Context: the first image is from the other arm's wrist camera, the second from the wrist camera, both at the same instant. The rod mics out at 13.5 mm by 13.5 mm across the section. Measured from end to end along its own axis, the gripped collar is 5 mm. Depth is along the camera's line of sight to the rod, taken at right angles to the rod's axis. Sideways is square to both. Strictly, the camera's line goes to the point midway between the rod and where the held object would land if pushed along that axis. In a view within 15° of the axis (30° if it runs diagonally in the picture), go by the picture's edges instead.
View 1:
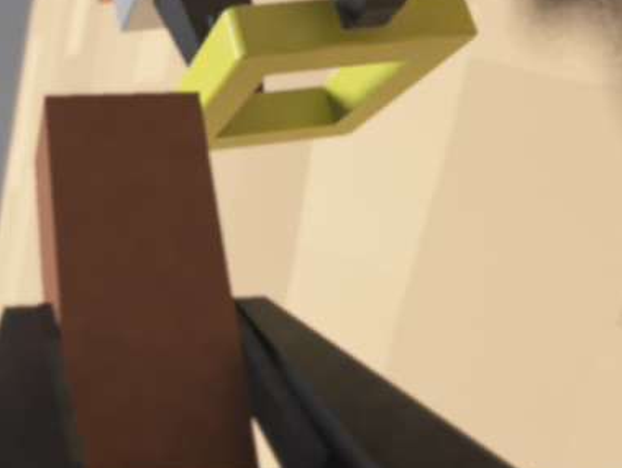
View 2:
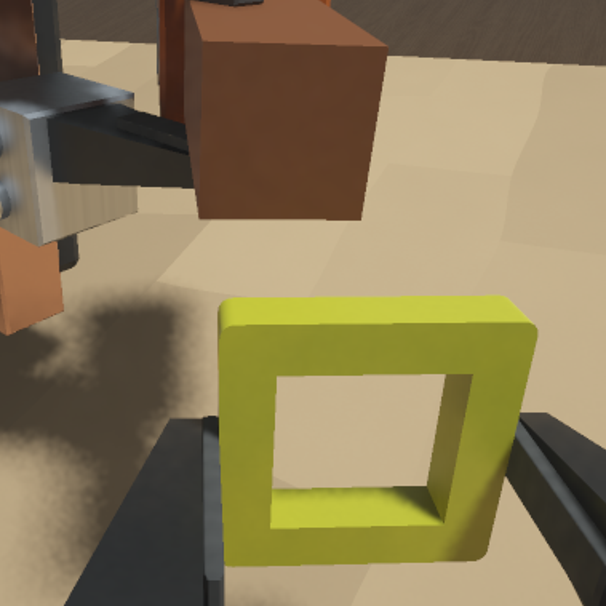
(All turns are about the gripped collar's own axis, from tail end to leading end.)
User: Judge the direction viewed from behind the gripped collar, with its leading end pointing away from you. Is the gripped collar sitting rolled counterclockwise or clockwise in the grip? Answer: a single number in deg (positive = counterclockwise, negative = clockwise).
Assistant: 0.0
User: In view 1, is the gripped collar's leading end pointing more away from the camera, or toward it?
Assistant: Toward
